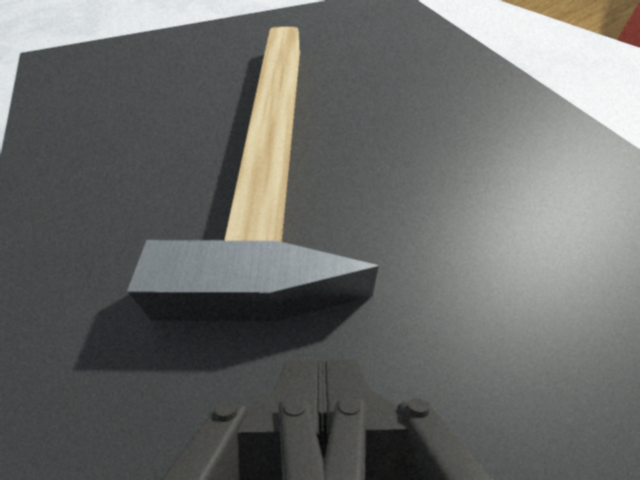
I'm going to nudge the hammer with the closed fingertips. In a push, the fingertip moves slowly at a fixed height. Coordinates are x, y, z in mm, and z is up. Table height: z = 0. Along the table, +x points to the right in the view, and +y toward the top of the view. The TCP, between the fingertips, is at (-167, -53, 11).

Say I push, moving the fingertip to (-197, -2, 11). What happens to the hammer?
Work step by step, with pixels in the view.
The push goes from (322, 387) to (241, 245).
In the view, it goes mostly up.
The center of mass is at (245, 251).
The push's line passes through the center of mass.
Pushing up, through the center of mass, slides it with almost no turn.
Answer: It slides along with almost no turn.
